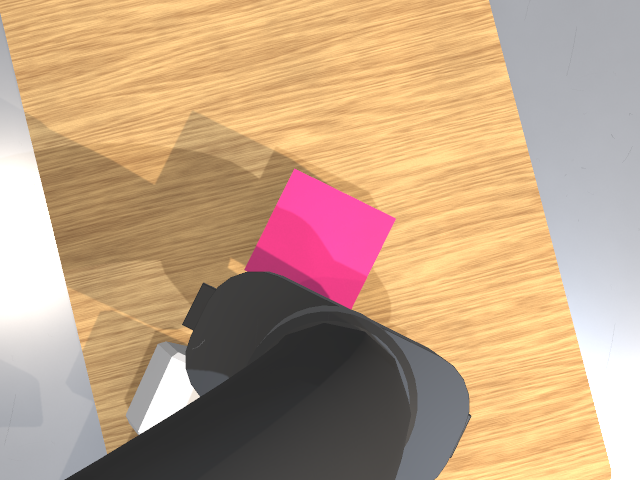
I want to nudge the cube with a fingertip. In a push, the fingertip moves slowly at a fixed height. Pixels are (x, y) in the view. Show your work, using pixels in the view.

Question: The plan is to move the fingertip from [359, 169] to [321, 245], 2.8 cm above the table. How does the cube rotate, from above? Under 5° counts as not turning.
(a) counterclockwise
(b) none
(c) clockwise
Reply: Center of mass: [320, 245]
Looking along the push, its line passes 0.1 cm left of the center of mass.
That leaves almost no lever to turn it.
Answer: b
